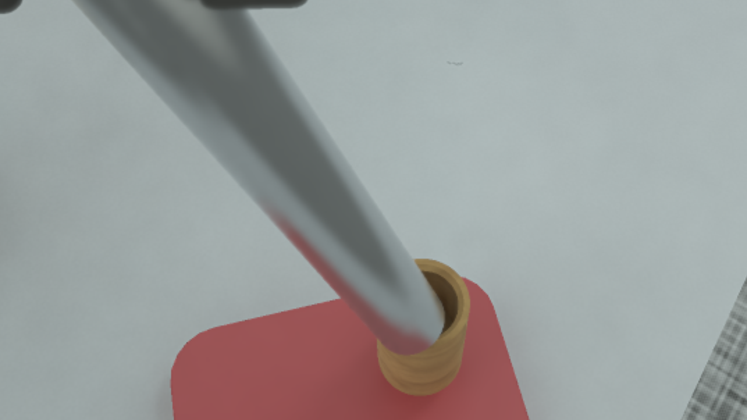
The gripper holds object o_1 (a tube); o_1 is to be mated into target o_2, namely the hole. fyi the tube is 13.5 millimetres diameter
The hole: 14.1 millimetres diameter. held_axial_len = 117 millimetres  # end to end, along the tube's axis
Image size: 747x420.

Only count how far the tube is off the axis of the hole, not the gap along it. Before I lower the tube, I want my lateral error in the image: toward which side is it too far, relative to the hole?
The left.
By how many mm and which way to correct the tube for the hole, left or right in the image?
2.3 mm right
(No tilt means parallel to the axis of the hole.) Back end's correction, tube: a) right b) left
a
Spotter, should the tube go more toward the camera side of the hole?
No
